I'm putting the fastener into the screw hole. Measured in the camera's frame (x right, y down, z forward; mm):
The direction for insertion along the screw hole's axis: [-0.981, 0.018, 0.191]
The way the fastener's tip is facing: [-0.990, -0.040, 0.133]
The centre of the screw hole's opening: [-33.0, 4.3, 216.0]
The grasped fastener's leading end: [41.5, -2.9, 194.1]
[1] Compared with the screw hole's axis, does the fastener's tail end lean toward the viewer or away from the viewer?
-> Away
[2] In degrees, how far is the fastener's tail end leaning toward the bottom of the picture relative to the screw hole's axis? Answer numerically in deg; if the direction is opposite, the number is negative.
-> +3
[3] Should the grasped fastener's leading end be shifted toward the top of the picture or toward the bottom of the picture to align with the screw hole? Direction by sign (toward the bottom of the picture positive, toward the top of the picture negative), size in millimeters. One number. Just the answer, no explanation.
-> +5.8
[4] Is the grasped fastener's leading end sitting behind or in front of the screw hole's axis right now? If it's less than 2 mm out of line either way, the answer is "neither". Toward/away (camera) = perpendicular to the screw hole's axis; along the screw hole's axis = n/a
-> In front
